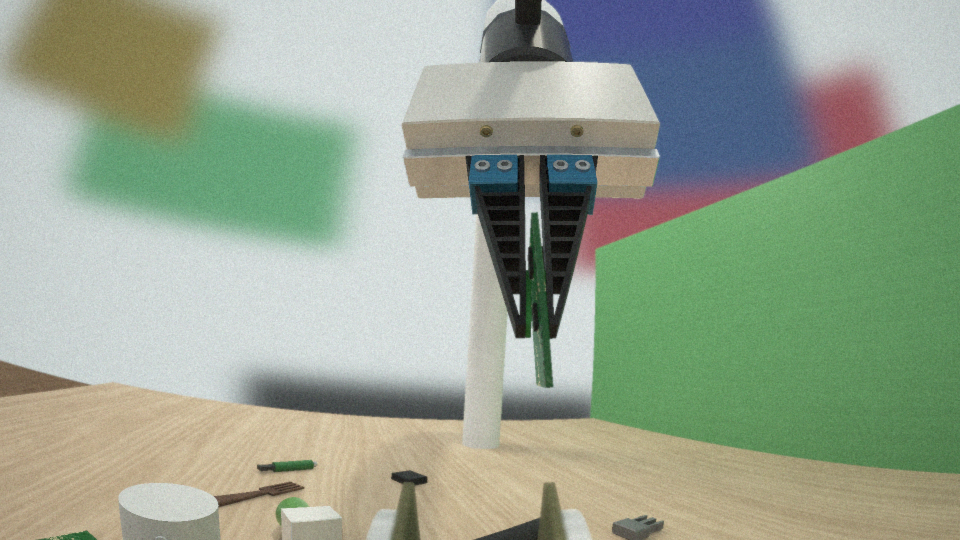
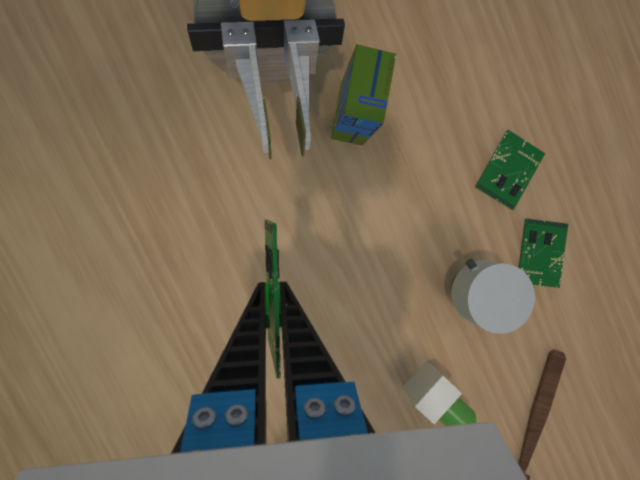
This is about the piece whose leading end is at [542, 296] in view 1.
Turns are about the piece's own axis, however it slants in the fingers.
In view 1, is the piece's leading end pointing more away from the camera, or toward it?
Toward

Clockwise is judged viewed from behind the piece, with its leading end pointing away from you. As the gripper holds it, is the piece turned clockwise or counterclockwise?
Clockwise

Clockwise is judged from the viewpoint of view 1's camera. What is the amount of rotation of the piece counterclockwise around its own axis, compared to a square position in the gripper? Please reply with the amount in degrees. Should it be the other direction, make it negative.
5
